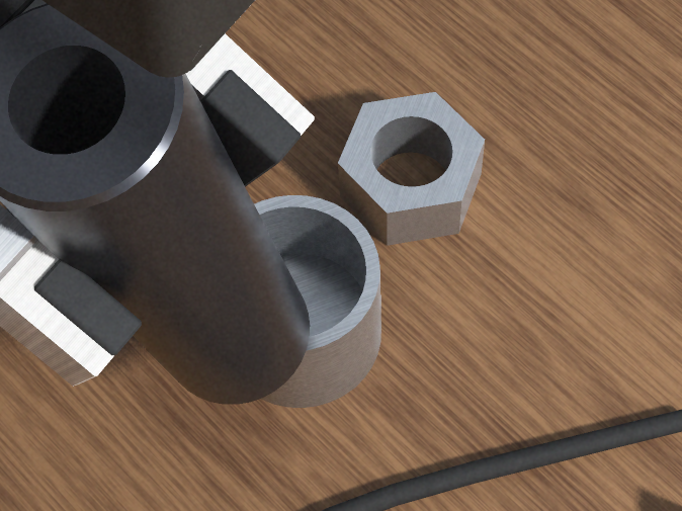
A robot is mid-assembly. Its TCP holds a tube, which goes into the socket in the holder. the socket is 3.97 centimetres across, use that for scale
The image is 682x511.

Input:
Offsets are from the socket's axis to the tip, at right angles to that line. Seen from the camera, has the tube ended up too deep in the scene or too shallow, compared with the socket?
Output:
Too shallow
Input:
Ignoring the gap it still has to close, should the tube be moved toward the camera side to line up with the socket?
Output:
No
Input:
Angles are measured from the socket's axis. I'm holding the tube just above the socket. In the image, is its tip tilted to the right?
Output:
Yes
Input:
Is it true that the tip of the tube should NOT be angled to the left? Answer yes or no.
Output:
no
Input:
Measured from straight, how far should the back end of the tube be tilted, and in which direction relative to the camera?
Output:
7°, away from the camera
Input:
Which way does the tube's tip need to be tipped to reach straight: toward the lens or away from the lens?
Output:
Toward the lens, by 7°.
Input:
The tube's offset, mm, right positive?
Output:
-17.7 mm
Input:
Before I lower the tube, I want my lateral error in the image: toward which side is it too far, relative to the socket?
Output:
The left.
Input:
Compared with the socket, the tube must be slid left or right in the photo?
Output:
Right
